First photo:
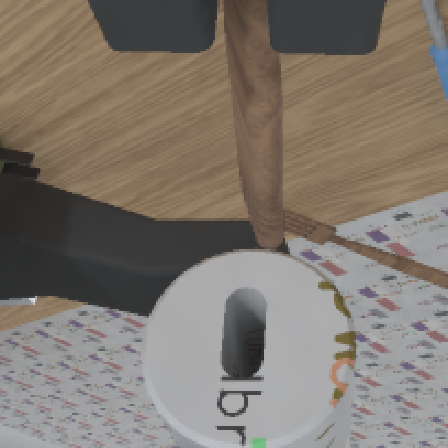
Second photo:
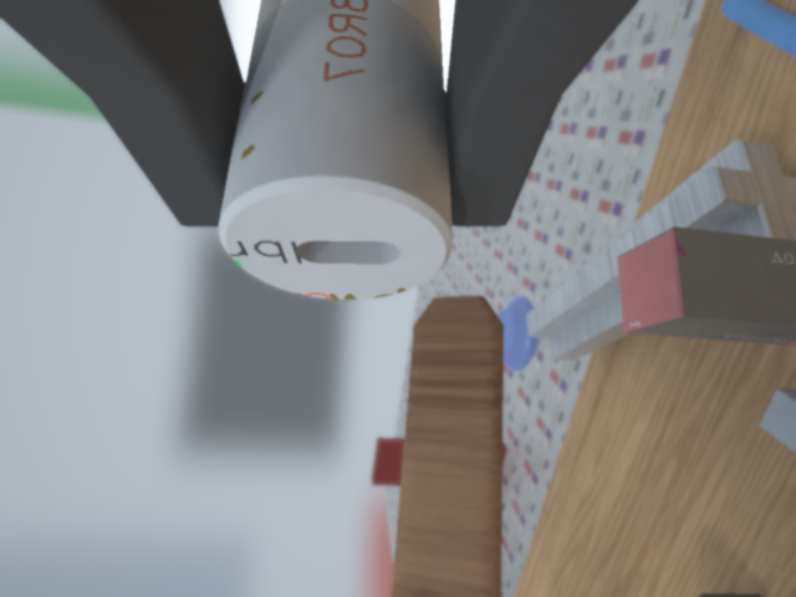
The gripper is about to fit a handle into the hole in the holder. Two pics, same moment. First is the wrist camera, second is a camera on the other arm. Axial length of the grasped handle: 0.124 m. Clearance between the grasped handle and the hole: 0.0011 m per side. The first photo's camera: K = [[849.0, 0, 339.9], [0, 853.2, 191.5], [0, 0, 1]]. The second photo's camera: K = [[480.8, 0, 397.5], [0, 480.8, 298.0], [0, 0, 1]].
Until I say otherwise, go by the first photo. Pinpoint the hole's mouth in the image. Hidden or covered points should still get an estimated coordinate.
(244, 331)

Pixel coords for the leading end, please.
(262, 222)

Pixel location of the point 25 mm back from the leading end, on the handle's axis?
(257, 141)

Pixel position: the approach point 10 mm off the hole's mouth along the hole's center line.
(238, 304)

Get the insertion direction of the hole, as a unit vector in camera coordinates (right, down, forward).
[-0.01, 0.53, 0.85]

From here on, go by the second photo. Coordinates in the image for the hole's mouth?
(348, 253)

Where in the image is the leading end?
(459, 299)

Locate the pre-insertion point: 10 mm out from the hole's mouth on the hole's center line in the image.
(345, 318)

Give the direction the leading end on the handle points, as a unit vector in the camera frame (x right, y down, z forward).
[0.09, -0.92, 0.37]

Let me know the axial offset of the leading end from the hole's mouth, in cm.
0.6

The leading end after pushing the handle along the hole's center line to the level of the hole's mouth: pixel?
(457, 262)

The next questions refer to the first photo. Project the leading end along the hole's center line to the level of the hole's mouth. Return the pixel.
(265, 241)

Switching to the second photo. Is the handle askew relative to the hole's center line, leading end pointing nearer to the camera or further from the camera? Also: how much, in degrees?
2 degrees nearer

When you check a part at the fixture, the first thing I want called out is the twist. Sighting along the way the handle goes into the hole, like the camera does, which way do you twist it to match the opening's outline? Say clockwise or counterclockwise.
clockwise

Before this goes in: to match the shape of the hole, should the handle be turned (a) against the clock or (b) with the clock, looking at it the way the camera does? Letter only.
b

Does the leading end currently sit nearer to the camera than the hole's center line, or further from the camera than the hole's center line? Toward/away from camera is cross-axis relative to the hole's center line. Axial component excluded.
Further

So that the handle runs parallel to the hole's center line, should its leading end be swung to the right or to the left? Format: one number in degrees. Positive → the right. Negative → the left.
-5

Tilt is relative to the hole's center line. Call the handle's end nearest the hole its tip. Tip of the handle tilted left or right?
Right

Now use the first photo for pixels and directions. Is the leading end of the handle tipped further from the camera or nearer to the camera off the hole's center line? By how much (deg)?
5 degrees further

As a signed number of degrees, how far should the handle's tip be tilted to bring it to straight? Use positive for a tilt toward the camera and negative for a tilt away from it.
+5°

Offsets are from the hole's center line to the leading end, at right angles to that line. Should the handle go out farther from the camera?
No
